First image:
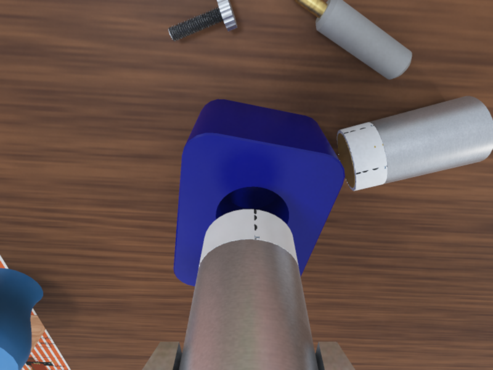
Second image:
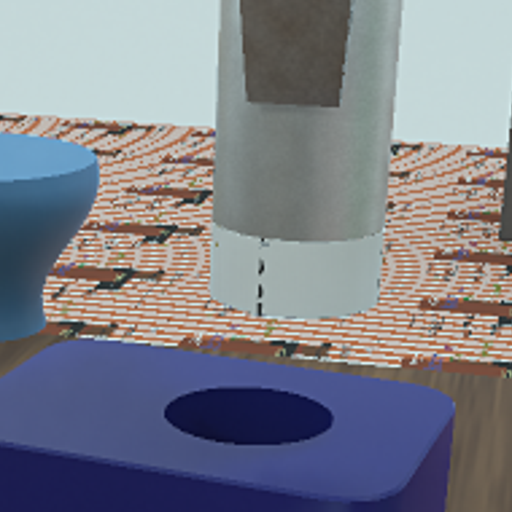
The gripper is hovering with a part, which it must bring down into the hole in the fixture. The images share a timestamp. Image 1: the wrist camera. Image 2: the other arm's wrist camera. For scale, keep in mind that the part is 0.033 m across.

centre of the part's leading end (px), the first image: x=248, y=243
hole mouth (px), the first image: x=252, y=217
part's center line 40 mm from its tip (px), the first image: x=248, y=357
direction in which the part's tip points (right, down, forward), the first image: [0.00, -0.55, 0.84]
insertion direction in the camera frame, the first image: [0.00, -0.55, 0.84]
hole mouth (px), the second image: x=248, y=414
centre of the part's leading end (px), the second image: x=293, y=295
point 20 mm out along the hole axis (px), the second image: x=253, y=318
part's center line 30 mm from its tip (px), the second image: x=303, y=141
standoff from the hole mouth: 25 mm
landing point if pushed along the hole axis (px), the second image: x=287, y=415
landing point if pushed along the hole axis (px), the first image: x=248, y=204
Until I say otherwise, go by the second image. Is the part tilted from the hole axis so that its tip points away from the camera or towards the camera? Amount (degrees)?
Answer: 0°
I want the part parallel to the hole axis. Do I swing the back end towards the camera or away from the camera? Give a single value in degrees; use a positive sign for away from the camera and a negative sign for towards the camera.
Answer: 0
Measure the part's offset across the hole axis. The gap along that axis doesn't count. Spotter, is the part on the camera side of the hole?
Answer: No
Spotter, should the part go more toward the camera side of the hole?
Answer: Yes
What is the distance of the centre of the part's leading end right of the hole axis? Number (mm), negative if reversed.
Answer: 8
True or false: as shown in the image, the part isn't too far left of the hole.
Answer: True
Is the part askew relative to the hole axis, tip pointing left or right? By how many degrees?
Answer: 0°
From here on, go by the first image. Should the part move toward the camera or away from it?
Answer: away
